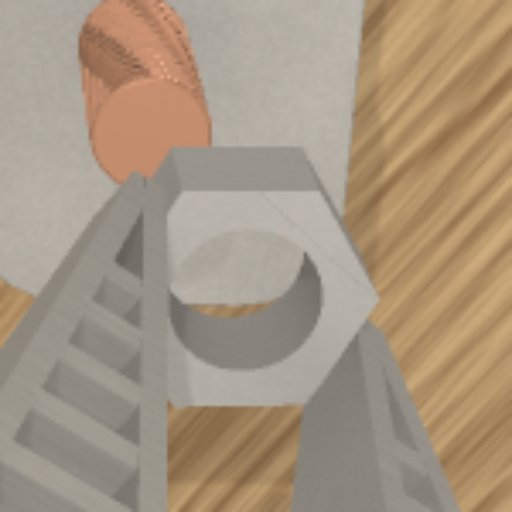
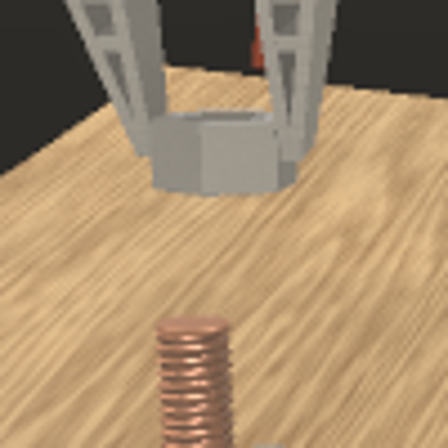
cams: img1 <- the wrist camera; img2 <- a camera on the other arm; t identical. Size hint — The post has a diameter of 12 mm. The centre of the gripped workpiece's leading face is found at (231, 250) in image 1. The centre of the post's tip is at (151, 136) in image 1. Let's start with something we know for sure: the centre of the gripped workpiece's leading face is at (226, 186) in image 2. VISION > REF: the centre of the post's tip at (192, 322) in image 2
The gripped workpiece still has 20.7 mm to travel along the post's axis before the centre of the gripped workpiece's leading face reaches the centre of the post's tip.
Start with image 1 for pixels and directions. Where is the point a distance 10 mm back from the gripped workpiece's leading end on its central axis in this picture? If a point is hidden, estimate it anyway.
(245, 299)

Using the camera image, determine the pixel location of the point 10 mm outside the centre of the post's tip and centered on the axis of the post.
(159, 175)

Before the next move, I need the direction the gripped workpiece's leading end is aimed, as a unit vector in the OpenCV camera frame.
[-0.13, -0.35, 0.93]

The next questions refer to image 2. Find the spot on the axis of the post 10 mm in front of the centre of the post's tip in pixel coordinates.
(189, 257)

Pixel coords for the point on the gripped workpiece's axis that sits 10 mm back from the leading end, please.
(223, 118)

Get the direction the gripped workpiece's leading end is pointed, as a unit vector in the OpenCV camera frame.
[0.01, 0.95, 0.31]

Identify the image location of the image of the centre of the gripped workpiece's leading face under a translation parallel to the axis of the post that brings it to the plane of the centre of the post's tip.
(231, 323)

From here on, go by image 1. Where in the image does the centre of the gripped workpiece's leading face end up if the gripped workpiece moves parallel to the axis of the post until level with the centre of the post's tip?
(208, 164)

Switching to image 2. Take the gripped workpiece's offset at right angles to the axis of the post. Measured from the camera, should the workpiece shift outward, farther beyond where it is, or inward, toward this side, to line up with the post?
Outward

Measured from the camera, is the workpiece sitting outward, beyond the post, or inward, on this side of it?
Inward

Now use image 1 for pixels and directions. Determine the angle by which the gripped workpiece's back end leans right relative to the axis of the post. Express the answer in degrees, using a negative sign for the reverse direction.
0.4

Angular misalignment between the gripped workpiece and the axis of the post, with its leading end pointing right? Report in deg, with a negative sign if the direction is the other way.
-0.4
